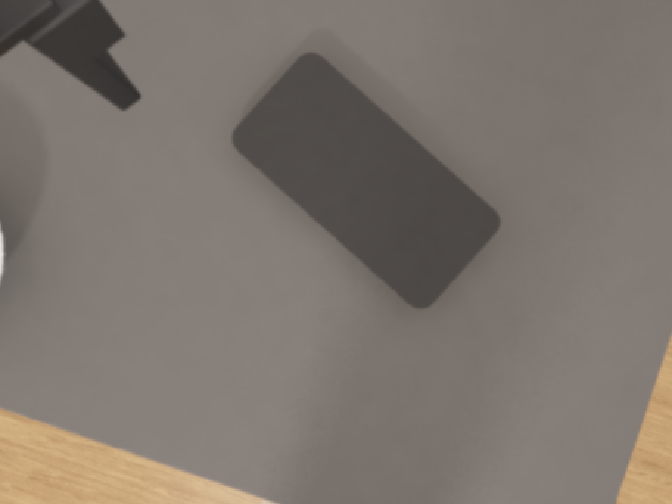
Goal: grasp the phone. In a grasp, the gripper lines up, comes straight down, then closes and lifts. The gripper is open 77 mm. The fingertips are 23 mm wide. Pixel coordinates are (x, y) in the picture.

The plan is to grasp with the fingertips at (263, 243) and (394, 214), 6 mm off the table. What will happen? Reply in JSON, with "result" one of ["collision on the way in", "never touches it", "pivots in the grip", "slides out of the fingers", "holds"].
{"result": "collision on the way in"}
